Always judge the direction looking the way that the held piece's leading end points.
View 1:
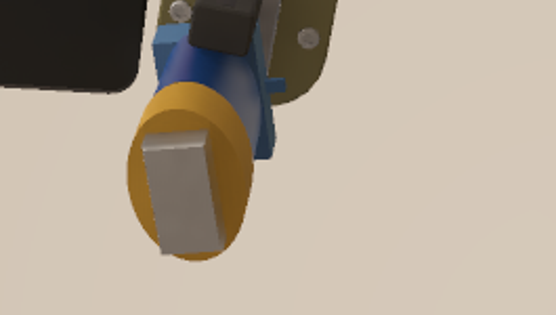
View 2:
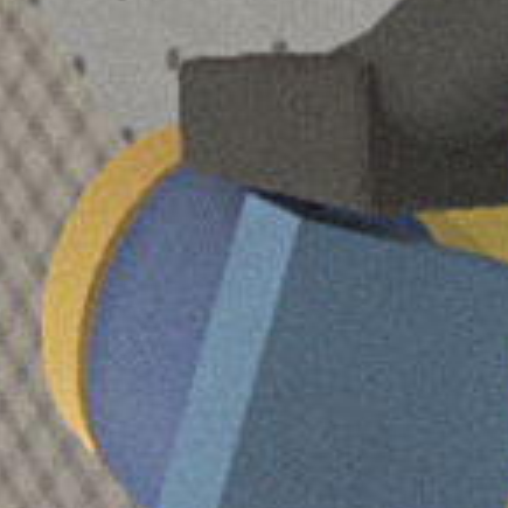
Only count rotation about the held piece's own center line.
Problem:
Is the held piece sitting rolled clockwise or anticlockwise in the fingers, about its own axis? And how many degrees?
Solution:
17.4° clockwise
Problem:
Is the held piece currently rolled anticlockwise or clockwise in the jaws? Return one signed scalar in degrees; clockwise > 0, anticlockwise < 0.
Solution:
+17.4
